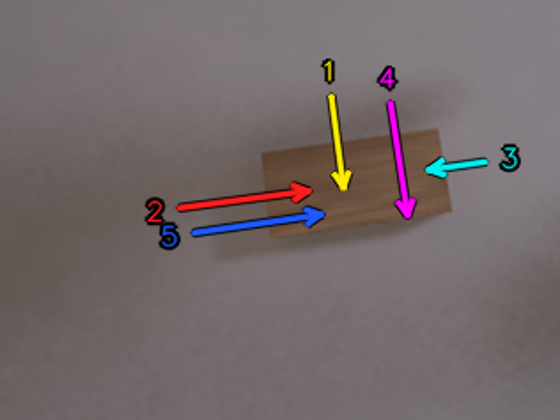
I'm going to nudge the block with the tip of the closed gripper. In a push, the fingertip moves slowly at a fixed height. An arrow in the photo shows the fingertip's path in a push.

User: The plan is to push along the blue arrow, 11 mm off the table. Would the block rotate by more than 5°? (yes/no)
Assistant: yes
